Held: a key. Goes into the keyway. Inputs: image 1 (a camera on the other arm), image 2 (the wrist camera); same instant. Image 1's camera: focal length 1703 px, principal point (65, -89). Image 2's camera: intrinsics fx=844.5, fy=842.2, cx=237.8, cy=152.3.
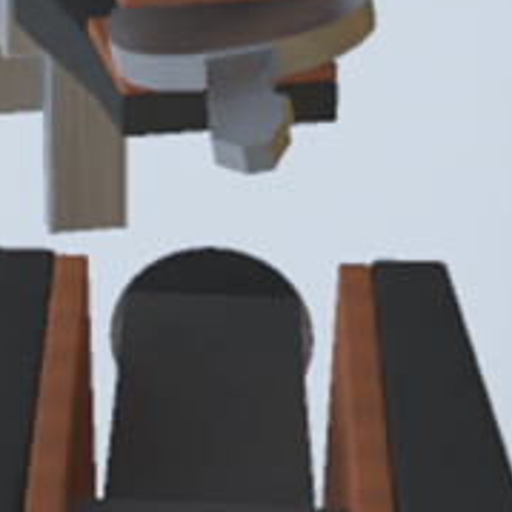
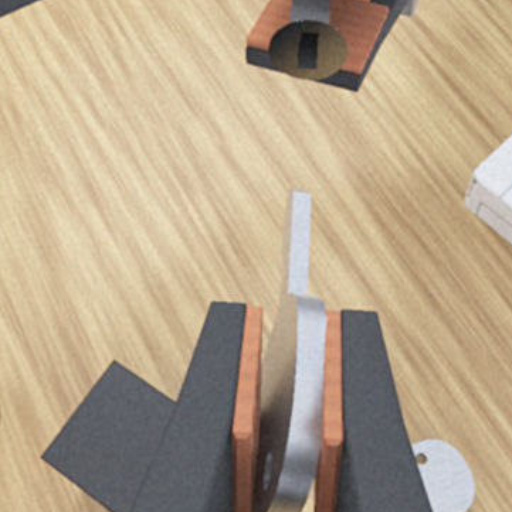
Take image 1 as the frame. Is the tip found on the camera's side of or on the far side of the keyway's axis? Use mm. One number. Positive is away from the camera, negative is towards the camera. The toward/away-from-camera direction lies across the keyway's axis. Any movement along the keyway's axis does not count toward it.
-0.1

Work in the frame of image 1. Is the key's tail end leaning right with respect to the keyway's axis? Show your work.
Tip at (258, 158)
30 mm back along its center line: (241, 32)
If it were straight, that would be at (252, 28)
The difference has a component of 10.8 px left
At about 10.38 px/mm, that's 10.8 / 10.38 = 1.0 mm
Its tail end leans asin(1.0 / 30) = 2° that way, so its tip points right
Answer: No

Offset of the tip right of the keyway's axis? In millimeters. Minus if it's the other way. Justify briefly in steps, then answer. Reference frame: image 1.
Tip at (258, 158), keyway at (211, 338)
Gap along the axis ≈ 27.5 mm
Pushed straight in, it lands at (266, 338)
Its miss has a component of 55.3 px right
Scale that way ≈ 15.55 px/mm
Offset = 55.3 / 15.55 = 3.6 mm
Answer: 3.6

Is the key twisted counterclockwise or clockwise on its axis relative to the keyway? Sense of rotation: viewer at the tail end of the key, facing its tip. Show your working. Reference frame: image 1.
Across its tip, its midline runs from (245, 161) to (271, 156)
Matched to the keyway, that would run from (244, 158) to (272, 159)
So it's rolled about 12° clockwise
Answer: Clockwise

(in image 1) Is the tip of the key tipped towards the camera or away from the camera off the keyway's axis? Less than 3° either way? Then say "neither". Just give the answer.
neither

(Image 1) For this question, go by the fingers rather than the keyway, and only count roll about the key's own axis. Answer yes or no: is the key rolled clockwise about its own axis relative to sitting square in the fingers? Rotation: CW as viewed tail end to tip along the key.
Yes
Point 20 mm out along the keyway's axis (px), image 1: (213, 201)
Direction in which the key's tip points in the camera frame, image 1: [-0.06, 0.27, -0.96]
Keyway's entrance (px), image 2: (308, 50)
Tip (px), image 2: (297, 192)
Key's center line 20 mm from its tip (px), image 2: (291, 307)
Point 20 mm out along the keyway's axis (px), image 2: (301, 139)
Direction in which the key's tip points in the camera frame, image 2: [0.09, -0.72, 0.68]
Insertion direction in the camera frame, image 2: [0.10, -0.75, 0.66]
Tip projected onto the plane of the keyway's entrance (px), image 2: (306, 66)

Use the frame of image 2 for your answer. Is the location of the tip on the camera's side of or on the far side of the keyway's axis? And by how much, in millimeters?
3.6 mm to the far side
